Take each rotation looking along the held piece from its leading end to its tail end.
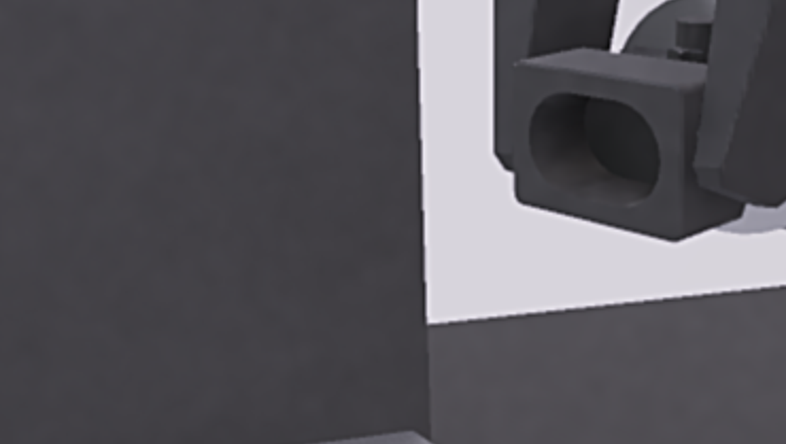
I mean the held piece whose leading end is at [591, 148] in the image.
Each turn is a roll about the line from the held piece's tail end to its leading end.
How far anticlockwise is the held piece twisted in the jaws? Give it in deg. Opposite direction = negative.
-7
